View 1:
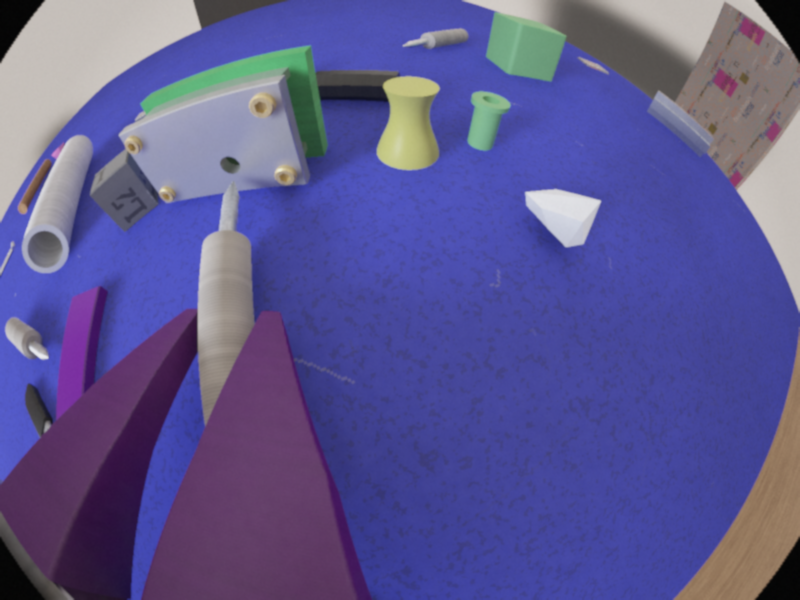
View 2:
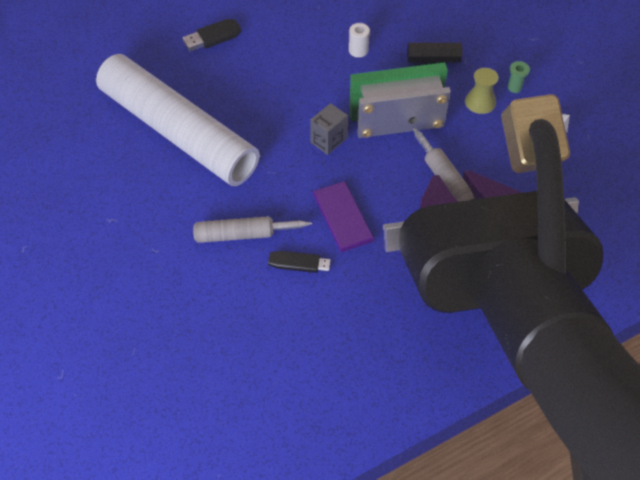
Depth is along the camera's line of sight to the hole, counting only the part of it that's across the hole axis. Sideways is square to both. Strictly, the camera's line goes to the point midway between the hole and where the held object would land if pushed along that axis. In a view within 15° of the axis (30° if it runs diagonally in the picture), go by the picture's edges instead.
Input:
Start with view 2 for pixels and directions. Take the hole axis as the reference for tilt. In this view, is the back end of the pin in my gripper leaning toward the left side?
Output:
No
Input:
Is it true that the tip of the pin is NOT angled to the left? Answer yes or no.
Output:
no
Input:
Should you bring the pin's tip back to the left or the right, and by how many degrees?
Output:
The right, 17°
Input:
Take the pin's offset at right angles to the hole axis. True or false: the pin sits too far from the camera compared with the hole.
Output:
True
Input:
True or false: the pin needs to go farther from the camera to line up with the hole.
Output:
False
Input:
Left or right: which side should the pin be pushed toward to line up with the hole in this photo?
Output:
right
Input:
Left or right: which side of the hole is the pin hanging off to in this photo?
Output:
left
